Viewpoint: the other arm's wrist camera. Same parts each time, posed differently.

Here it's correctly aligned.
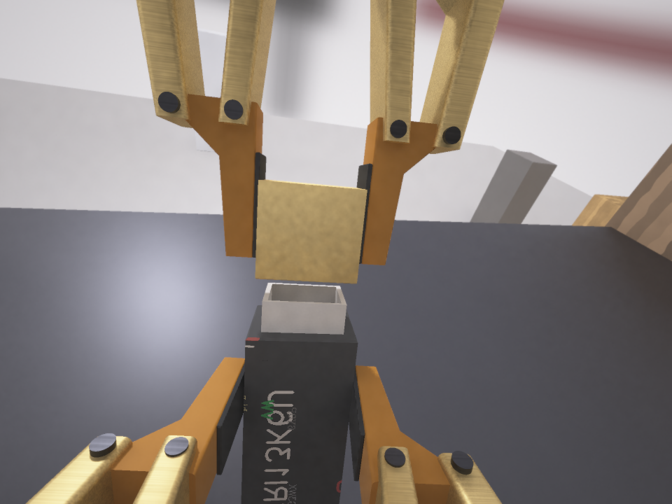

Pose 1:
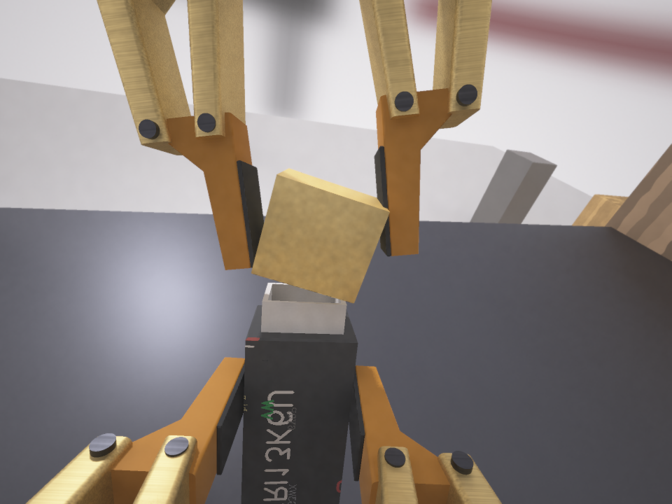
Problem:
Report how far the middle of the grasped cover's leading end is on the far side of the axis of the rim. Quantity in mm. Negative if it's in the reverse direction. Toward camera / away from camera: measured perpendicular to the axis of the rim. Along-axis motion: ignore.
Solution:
-4.9

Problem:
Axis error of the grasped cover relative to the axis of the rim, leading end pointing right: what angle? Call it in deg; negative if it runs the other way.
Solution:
-13

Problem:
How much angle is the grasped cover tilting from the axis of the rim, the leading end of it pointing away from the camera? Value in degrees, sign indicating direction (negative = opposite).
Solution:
+7

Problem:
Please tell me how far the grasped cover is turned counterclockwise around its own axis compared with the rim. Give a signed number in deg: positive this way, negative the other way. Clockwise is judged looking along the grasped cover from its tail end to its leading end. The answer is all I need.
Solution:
-5
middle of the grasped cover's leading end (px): (306, 274)
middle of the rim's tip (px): (304, 293)

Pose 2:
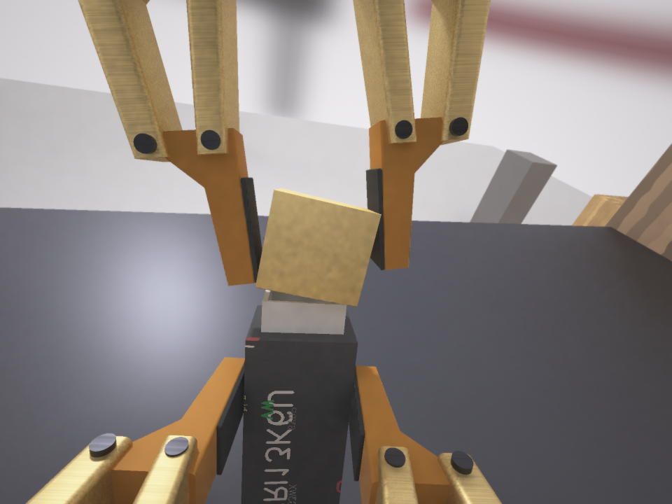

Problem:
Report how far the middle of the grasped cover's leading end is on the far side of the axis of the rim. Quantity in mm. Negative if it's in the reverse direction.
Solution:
-2.7

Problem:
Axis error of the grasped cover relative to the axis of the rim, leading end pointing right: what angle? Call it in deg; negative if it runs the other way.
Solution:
-8

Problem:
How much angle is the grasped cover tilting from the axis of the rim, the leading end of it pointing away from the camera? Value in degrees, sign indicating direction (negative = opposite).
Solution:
-1

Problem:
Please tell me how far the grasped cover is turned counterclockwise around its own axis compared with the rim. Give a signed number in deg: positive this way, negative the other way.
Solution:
-2
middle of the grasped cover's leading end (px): (307, 286)
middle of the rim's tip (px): (304, 293)

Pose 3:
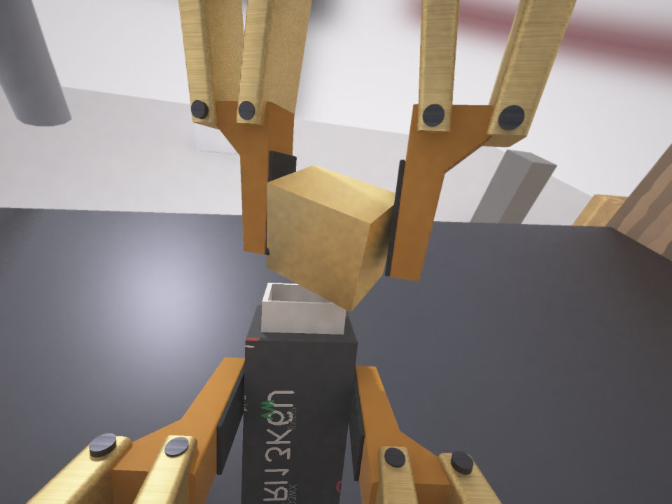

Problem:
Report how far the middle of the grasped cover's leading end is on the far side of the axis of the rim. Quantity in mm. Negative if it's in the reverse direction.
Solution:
-4.0

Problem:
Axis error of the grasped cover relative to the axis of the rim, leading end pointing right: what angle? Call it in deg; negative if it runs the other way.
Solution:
-2

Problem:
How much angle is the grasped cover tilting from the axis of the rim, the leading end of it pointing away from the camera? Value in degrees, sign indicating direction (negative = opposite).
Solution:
+21

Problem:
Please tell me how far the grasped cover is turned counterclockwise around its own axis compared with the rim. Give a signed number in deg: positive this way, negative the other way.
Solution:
-35
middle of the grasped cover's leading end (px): (325, 272)
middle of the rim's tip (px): (304, 293)

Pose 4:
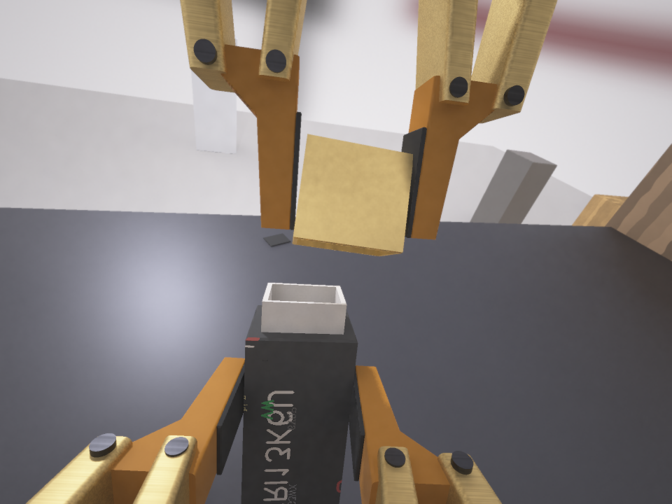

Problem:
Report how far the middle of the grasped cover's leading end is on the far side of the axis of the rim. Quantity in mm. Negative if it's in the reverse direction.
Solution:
-6.9

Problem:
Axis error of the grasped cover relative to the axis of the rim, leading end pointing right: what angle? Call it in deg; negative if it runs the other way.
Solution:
-3

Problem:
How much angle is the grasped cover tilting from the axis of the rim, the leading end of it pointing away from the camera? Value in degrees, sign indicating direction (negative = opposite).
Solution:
-17

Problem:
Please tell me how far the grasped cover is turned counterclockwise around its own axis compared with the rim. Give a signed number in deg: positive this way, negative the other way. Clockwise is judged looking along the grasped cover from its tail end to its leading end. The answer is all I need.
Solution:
+1
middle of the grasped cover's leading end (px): (342, 248)
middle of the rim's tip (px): (304, 293)

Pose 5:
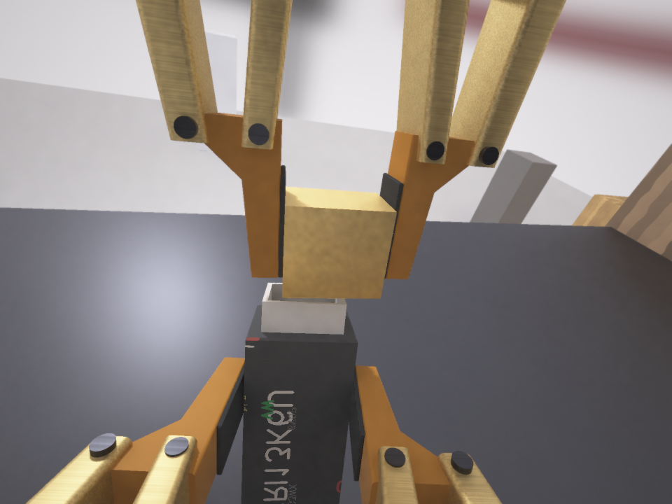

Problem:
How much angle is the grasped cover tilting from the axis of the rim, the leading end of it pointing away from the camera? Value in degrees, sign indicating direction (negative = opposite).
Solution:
+11

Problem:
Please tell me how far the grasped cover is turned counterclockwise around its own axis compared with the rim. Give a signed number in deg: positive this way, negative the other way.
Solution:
+3
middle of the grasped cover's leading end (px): (328, 281)
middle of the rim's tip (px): (304, 293)

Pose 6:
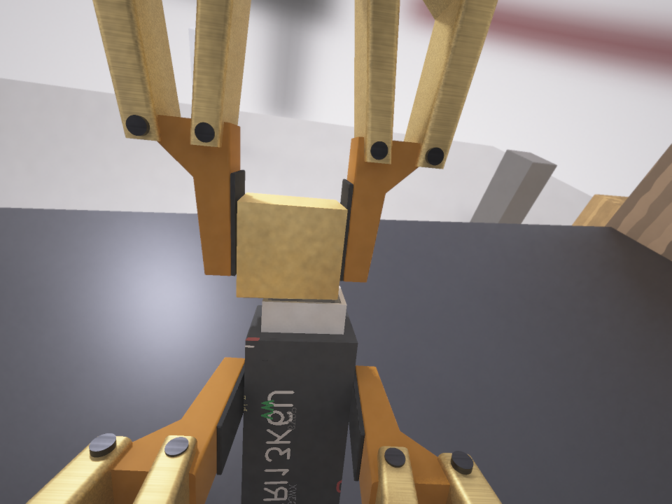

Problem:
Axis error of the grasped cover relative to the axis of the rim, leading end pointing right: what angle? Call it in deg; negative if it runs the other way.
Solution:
0

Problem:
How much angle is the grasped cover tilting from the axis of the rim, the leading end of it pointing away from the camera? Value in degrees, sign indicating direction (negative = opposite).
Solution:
+3

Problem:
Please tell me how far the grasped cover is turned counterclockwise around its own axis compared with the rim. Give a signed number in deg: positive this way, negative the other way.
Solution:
+3
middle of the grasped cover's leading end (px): (288, 285)
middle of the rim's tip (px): (304, 293)

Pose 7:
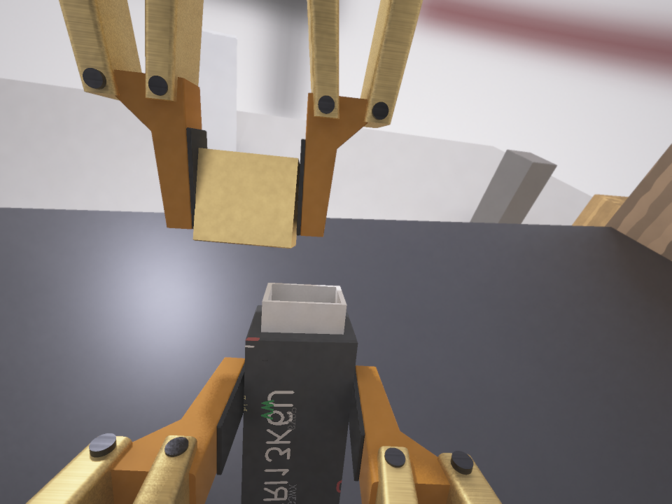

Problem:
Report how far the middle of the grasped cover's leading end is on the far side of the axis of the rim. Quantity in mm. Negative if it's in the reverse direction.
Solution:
+9.8

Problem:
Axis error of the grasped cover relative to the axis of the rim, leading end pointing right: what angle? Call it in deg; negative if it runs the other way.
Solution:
-2

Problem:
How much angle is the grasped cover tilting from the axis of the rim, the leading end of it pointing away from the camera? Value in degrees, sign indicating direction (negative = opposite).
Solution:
-10

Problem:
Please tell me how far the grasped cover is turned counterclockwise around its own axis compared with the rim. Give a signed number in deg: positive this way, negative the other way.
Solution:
-4
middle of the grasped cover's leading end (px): (249, 243)
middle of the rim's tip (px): (304, 293)
